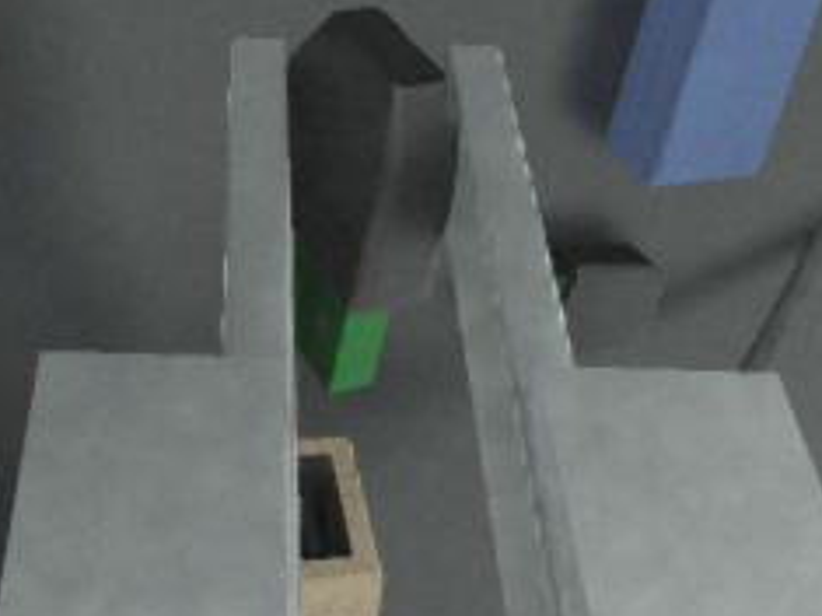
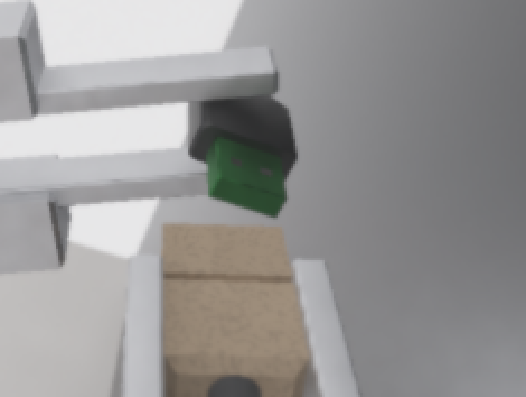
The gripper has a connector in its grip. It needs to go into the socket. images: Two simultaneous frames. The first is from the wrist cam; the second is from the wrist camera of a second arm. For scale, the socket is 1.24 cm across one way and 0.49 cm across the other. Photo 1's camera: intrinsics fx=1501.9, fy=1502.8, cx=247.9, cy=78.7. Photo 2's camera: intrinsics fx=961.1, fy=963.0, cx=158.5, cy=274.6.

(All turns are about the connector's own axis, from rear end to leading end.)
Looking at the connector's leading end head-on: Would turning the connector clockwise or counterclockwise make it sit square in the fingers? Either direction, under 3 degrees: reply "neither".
Counterclockwise
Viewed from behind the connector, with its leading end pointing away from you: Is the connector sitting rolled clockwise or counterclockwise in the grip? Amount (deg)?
Counterclockwise, 27 degrees
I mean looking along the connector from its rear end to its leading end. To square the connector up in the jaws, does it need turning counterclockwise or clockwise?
Clockwise
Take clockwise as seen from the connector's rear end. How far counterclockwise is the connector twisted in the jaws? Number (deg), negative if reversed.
27
